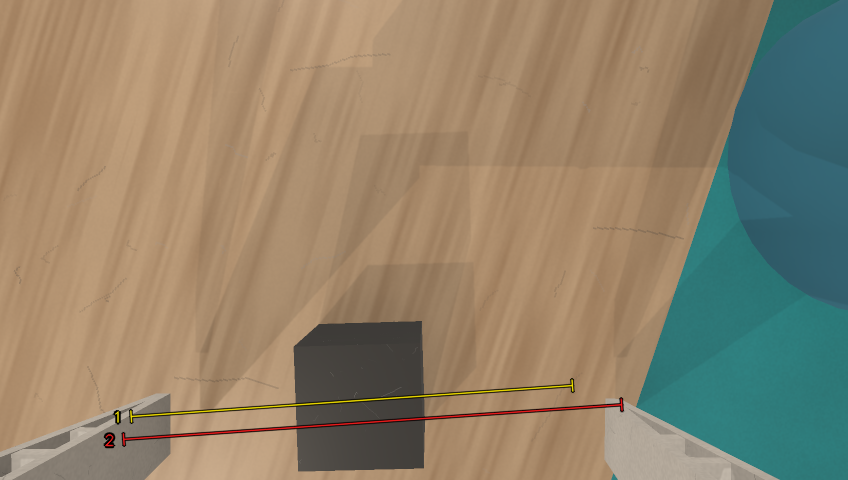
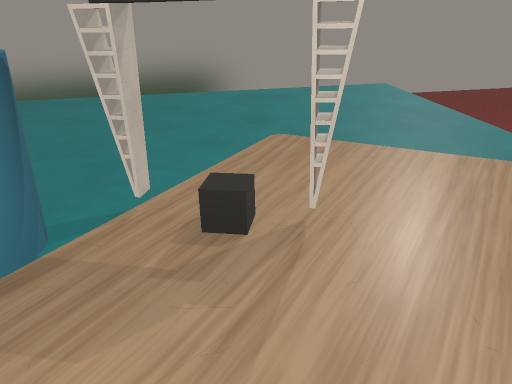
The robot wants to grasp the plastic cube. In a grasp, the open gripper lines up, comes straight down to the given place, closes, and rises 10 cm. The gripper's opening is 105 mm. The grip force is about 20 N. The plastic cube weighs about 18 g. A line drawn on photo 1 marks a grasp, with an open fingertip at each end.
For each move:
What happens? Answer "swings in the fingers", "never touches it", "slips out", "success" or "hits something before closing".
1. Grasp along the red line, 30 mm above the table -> never touches it
